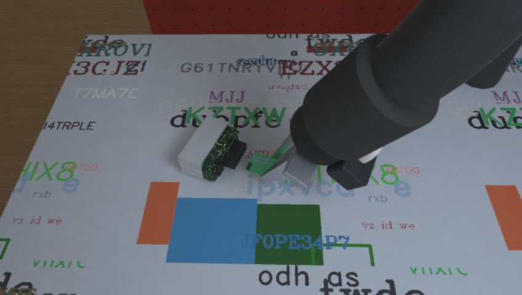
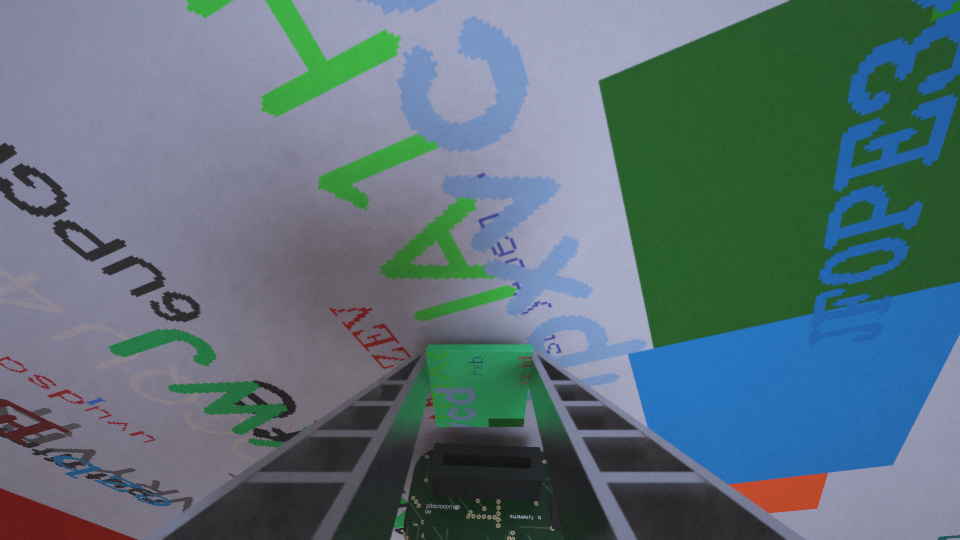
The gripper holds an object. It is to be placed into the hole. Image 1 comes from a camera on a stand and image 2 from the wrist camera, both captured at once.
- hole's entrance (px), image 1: (240,156)
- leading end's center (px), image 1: (250,160)
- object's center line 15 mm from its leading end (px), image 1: (262,165)
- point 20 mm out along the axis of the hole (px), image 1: (257,162)
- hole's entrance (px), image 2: (486,461)
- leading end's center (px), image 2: (479,423)
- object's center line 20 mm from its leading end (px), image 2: (479,379)
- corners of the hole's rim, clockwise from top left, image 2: (443,453), (530,457), (531,468), (442,464)
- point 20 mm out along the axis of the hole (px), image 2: (487,422)
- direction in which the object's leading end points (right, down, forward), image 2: [0.00, 0.79, 0.61]
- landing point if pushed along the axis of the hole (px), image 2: (480,441)
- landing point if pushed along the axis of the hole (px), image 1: (241,157)
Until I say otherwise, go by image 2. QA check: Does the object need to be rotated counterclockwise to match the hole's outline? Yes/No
No
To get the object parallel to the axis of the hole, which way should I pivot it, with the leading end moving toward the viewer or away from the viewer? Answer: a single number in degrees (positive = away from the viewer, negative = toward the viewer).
0
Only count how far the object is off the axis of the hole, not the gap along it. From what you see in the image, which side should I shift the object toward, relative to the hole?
The right
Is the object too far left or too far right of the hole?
left
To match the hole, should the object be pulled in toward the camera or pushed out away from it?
Pulled in
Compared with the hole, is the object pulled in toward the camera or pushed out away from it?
Pushed out
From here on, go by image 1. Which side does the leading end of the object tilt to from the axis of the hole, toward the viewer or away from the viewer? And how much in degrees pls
0°
